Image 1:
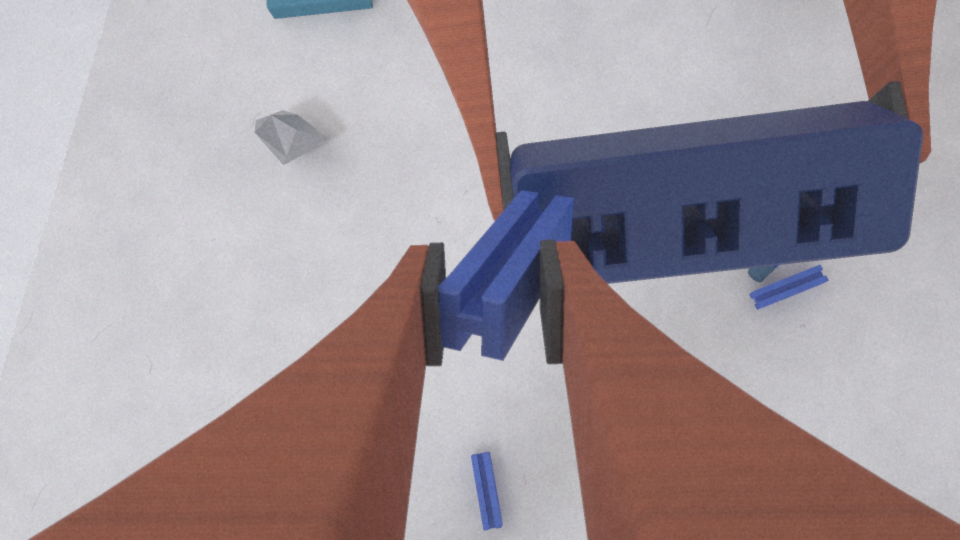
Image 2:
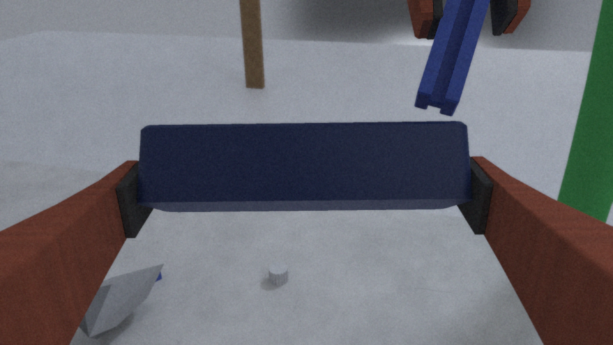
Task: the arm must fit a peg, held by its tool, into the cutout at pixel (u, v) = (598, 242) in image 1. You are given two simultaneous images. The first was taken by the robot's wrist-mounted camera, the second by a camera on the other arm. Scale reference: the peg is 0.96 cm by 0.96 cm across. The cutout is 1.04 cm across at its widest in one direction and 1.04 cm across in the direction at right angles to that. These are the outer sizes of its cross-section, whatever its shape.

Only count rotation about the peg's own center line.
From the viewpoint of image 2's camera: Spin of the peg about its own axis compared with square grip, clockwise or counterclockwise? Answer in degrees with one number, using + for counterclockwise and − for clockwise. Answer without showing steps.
2
